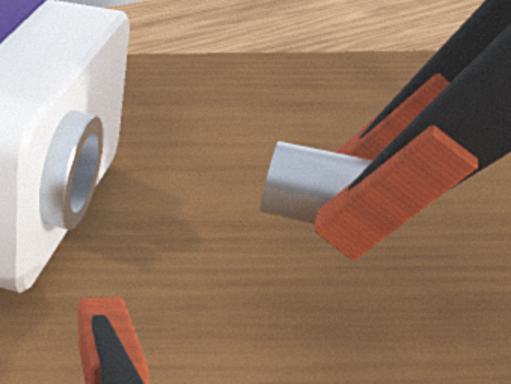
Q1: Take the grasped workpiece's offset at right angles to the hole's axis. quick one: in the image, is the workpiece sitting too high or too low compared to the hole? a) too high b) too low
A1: a
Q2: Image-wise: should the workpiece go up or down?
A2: Down
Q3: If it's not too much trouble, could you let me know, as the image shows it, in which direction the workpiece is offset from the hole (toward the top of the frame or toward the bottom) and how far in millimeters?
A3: Toward the top of the frame, 9 mm
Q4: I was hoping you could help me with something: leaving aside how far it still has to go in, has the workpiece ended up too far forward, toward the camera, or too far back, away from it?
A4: back
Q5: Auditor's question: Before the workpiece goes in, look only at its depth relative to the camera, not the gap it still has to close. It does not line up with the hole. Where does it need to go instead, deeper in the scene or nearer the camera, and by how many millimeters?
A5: Nearer the camera, 13 mm
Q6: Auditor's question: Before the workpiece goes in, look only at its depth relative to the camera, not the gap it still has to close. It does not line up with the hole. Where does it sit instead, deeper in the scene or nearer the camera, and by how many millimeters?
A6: Deeper in the scene, 13 mm
